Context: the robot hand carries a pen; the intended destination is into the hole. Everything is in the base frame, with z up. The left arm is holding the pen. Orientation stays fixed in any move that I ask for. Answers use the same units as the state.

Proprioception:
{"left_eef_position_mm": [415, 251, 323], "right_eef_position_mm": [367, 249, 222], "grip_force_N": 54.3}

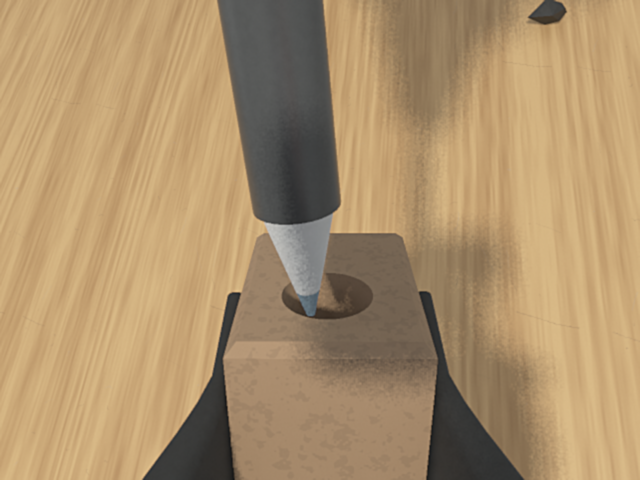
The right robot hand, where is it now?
[367, 249, 222]

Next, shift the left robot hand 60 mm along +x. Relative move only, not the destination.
[60, 0, 0]

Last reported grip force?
54.3 N
